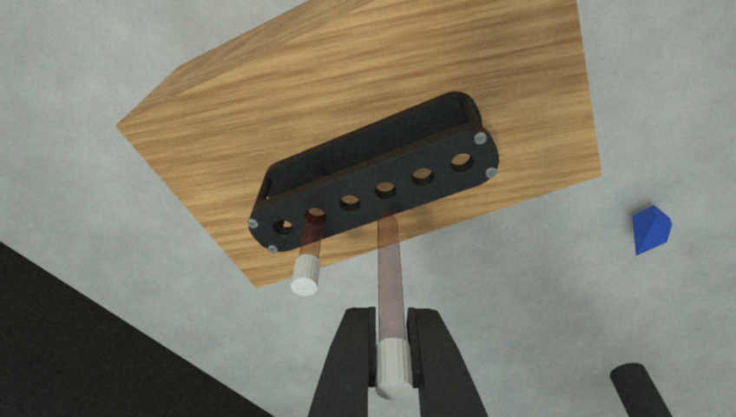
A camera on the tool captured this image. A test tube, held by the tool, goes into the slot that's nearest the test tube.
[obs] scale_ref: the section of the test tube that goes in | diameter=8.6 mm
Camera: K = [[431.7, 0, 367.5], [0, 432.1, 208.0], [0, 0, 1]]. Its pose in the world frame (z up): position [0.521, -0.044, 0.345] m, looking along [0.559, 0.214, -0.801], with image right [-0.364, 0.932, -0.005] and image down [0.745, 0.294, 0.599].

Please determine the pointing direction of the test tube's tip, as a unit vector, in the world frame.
[0.00, 0.01, -1.00]
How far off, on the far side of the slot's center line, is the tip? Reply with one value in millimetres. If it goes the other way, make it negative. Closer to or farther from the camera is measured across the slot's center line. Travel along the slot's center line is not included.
-0.2
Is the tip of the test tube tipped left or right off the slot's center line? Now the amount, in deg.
0°
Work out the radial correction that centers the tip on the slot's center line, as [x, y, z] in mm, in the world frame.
[0.3, -0.2, 0.0]
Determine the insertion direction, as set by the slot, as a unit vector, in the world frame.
[0.00, 0.00, -1.00]
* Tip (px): (387, 212)
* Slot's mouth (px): (385, 191)
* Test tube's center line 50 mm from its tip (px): (390, 301)
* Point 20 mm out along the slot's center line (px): (386, 218)
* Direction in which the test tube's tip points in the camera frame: [0.01, -0.60, 0.80]
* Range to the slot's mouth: 20.1 cm
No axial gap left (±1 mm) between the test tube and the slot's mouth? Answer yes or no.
No
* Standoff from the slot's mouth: 16.3 mm
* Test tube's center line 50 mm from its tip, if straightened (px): (391, 301)
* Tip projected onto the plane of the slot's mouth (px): (386, 191)
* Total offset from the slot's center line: 0.4 mm
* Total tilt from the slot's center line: 0°
